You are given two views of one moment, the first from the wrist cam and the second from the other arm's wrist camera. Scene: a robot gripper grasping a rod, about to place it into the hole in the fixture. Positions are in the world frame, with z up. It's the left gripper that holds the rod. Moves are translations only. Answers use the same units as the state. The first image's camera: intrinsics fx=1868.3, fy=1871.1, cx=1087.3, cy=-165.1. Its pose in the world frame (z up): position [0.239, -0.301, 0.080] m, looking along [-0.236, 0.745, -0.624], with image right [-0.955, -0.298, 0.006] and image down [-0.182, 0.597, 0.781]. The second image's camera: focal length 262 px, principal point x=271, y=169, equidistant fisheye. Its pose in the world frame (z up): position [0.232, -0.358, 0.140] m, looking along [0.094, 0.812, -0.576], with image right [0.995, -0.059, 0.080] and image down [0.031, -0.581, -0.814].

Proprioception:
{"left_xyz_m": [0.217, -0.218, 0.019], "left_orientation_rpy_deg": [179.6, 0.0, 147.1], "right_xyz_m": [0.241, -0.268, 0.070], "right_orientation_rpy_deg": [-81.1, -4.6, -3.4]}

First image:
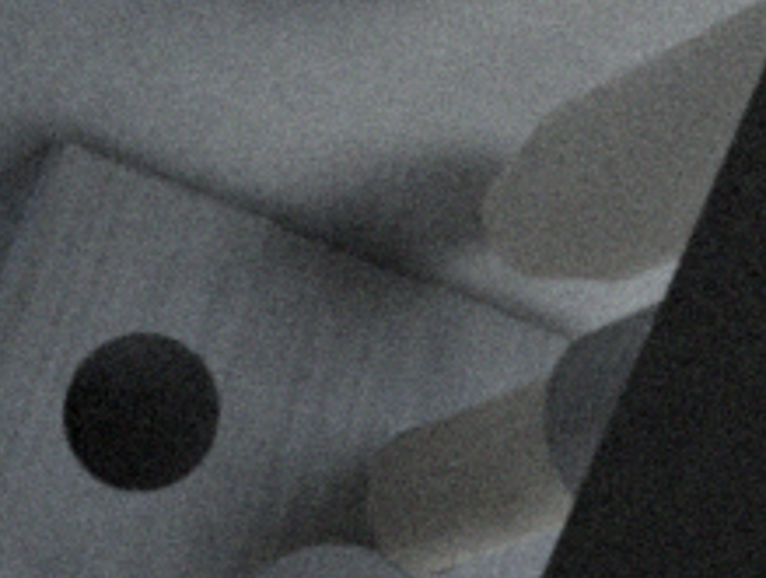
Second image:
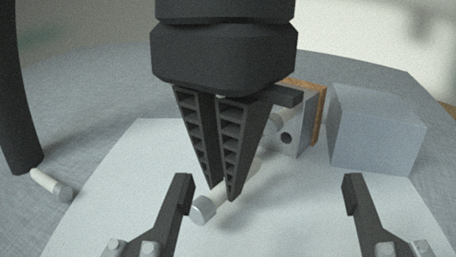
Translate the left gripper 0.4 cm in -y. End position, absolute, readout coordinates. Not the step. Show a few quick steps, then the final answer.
Now at [0.217, -0.218, 0.019]
Move by [0.000, -0.004, 0.000]
x: 0.217 + 0.000 = 0.217
y: -0.218 - 0.004 = -0.222
z: 0.019 + 0.000 = 0.019
Answer: [0.217, -0.222, 0.019]
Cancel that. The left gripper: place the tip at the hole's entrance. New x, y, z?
[0.244, -0.176, 0.019]
